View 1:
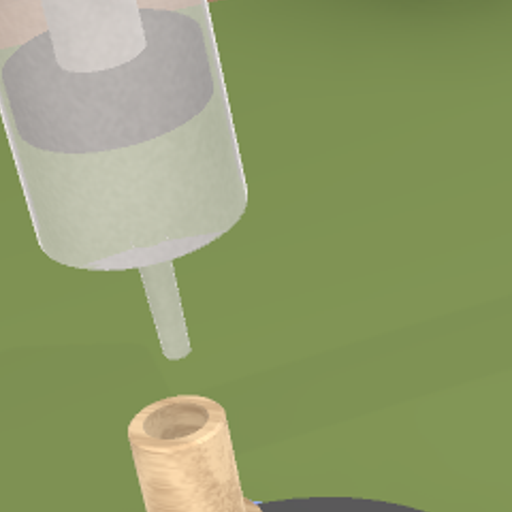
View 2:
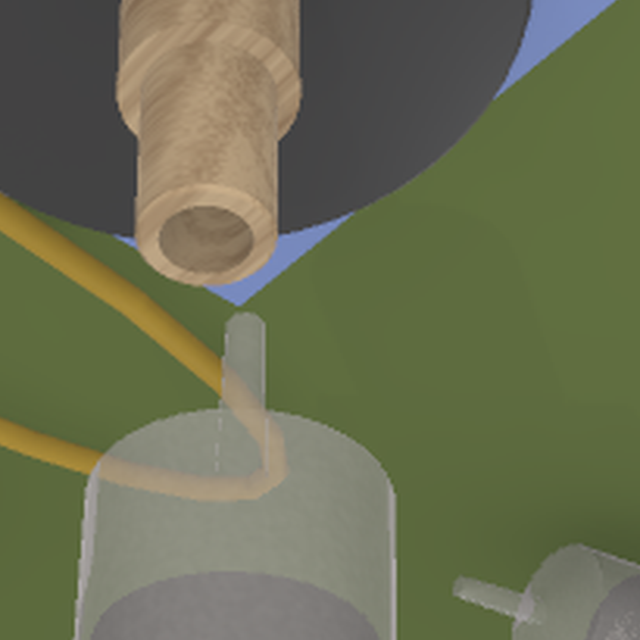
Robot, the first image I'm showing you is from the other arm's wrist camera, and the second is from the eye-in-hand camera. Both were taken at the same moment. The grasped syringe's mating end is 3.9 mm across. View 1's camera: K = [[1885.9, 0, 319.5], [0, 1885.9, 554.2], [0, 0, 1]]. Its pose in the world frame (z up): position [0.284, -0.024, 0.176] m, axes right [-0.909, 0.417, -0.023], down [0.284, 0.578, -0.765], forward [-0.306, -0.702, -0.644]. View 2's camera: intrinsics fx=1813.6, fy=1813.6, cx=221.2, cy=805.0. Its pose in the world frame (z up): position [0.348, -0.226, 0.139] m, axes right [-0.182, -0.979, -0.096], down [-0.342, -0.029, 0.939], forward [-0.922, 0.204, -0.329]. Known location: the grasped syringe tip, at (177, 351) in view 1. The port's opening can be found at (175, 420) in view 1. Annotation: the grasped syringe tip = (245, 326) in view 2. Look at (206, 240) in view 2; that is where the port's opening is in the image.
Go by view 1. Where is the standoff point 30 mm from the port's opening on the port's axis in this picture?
(122, 185)
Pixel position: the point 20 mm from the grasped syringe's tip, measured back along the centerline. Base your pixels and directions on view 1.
(138, 197)
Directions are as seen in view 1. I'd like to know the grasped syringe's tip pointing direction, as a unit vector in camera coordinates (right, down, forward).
[0.17, 0.77, 0.61]
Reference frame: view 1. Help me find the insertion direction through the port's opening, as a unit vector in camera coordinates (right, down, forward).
[0.15, 0.79, 0.59]
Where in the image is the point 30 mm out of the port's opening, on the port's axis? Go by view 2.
(200, 552)
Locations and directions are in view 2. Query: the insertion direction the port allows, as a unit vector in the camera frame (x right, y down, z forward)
[0.01, -0.90, 0.43]
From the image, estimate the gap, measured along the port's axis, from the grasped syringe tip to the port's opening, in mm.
6.9
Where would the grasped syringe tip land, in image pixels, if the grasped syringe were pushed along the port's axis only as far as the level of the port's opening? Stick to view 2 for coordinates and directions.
(246, 259)
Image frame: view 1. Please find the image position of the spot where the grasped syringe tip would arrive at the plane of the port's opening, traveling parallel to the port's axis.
(188, 402)
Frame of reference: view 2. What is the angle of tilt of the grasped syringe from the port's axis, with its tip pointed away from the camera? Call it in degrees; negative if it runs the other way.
1.5
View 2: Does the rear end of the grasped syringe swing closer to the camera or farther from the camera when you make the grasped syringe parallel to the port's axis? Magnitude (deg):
1.5 degrees farther
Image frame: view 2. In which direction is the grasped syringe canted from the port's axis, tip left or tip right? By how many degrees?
1.2 degrees right
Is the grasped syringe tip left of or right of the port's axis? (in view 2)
right
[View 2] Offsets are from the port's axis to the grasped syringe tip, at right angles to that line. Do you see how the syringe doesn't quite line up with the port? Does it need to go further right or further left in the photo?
It needs to go further left.
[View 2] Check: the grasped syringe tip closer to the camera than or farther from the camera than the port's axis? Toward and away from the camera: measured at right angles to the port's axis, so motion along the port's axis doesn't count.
farther
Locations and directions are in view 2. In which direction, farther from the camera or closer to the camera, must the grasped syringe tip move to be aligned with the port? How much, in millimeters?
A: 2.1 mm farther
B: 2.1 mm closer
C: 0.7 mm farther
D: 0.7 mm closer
B
